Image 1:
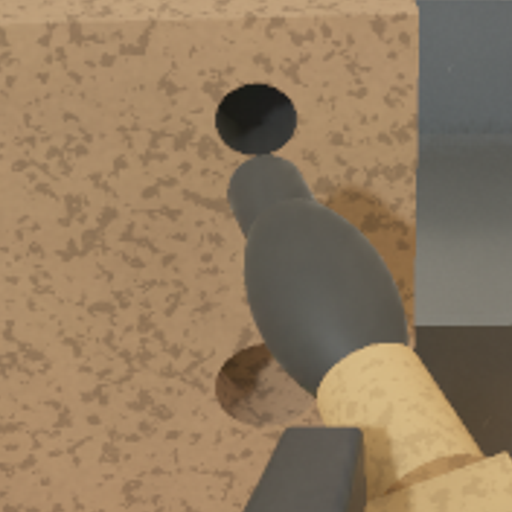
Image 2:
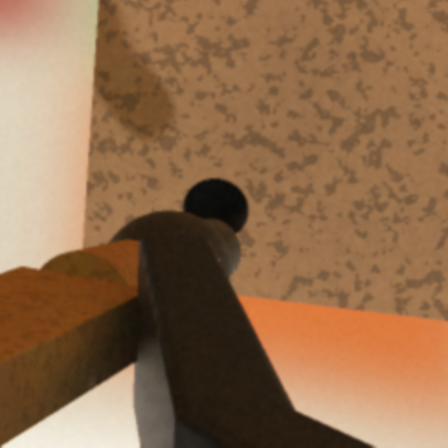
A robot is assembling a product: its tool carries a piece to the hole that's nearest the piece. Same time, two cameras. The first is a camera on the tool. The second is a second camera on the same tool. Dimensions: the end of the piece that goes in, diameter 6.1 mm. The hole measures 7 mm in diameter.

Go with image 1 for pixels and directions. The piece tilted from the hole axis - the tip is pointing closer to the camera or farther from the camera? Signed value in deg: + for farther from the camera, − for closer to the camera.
-13

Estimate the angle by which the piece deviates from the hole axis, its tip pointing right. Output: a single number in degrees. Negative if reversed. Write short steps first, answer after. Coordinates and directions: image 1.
Tip at [259, 179]
30 mm back along its center line: [410, 462]
If it were straight, that would be at [272, 416]
The difference has a component of 139.5 px right
At about 16.07 px/mm, that's 139.5 / 16.07 = 8.7 mm
Its back end leans asin(8.7 / 30) = 17° that way, so its tip points left
Answer: -17

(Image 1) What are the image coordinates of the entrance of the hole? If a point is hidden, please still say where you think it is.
[256, 120]

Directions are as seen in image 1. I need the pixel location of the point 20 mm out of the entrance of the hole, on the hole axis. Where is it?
[262, 239]

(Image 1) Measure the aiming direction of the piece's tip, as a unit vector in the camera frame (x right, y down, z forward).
[-0.46, -0.59, 0.66]

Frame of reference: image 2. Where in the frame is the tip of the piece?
[213, 248]

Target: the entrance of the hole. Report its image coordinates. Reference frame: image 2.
[215, 209]

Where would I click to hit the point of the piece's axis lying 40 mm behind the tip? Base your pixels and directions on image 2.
[42, 328]

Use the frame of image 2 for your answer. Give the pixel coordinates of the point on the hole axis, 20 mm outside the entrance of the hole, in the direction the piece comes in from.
[212, 288]

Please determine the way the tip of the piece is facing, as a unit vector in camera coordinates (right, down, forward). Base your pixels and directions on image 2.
[0.44, 0.06, 0.90]

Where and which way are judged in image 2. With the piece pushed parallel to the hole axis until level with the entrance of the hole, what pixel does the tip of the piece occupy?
[215, 209]

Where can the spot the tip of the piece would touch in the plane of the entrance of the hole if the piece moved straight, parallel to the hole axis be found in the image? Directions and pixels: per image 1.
[256, 120]

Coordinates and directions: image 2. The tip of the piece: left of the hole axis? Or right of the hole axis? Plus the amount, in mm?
0.0 mm
